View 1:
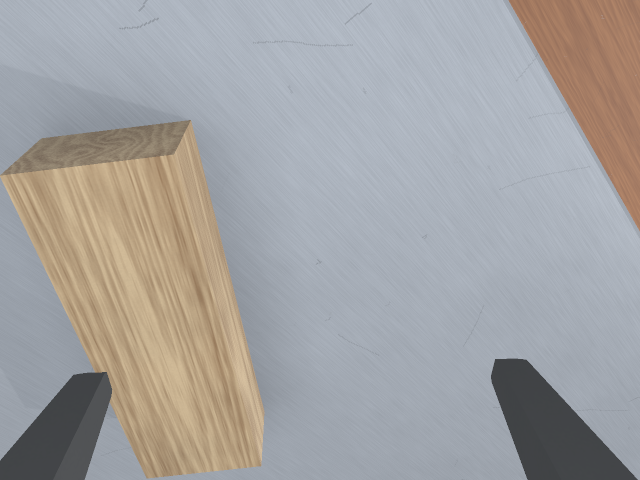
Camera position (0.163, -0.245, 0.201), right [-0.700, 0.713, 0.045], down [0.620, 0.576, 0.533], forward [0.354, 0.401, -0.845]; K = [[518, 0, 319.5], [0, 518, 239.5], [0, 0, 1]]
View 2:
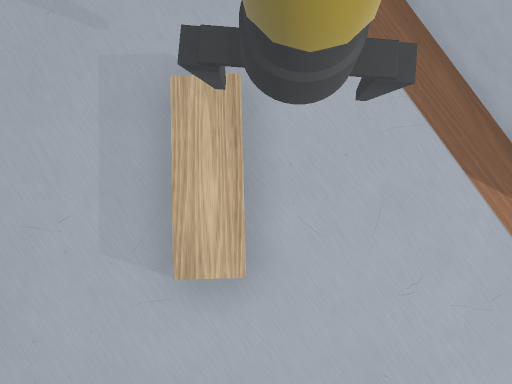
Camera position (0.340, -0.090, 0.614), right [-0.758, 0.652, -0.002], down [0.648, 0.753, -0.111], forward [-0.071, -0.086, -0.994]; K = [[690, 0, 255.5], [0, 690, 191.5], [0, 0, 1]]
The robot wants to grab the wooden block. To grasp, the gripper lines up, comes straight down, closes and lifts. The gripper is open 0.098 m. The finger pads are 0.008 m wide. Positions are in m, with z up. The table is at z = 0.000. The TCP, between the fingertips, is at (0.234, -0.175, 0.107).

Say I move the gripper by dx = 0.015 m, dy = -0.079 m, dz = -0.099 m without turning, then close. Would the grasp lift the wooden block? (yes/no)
no
